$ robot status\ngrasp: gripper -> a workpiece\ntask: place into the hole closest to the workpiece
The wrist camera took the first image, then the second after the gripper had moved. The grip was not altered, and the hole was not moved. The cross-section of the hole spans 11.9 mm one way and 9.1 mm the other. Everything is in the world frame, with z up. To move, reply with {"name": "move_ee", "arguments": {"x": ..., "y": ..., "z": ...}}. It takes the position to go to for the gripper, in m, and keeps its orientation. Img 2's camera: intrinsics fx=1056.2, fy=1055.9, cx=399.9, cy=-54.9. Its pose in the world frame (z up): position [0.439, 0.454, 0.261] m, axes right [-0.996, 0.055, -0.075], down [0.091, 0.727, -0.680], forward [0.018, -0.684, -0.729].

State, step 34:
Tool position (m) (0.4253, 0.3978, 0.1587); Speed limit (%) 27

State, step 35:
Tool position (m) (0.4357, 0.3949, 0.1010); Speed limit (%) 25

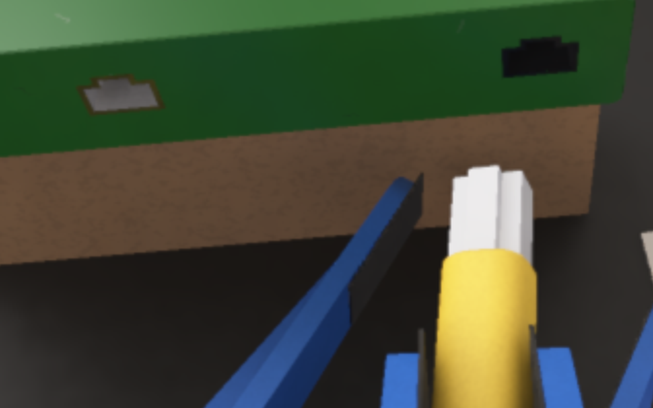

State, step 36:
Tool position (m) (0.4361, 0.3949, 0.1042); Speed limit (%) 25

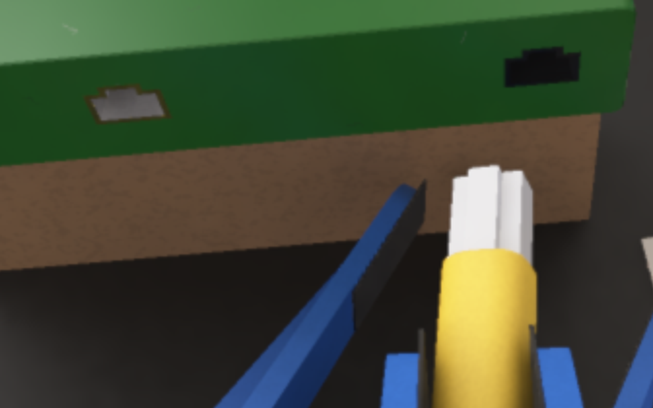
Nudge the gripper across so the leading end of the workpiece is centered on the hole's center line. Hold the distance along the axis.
{"name": "move_ee", "arguments": {"x": 0.4240, "y": 0.3949, "z": 0.0982}}
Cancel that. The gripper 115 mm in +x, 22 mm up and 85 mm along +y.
{"name": "move_ee", "arguments": {"x": 0.5511, "y": 0.4799, "z": 0.1262}}
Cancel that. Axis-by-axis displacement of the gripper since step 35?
(0.0004, 0.0000, 0.0032)
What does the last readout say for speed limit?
25%
